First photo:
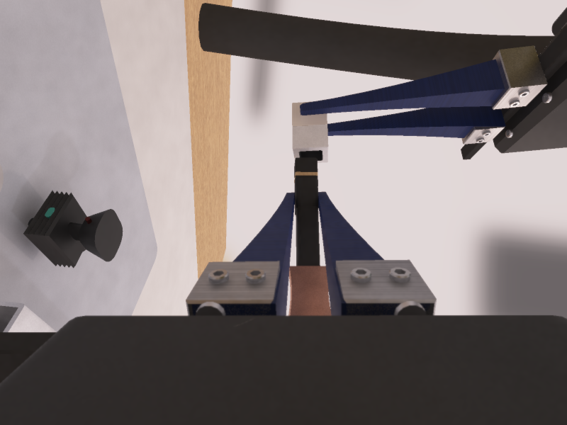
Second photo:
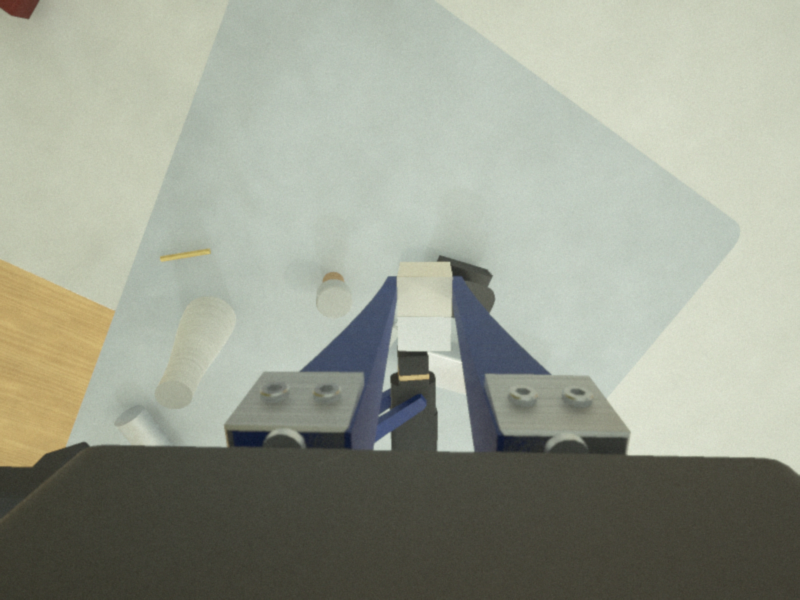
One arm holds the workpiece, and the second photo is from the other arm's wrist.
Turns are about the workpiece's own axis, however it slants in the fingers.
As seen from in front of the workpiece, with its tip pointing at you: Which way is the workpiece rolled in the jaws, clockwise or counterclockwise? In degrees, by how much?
counterclockwise, 5 deg
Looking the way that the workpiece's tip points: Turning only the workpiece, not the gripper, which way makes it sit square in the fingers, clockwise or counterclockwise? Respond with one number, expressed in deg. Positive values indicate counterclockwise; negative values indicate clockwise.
+5
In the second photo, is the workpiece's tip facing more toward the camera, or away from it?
toward
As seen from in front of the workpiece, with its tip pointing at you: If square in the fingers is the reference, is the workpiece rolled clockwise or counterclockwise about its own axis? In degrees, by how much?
counterclockwise, 5 deg
